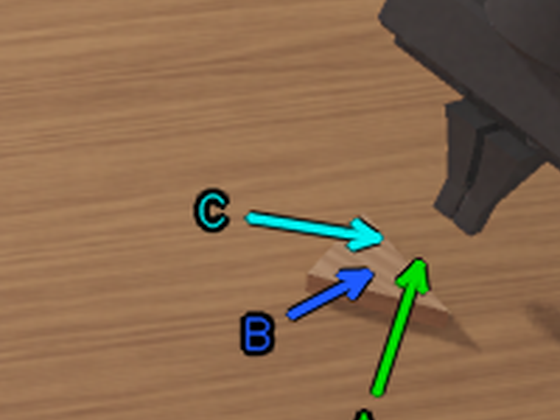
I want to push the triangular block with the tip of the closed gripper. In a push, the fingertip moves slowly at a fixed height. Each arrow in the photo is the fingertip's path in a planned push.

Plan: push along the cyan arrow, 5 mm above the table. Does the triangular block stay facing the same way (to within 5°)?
No.
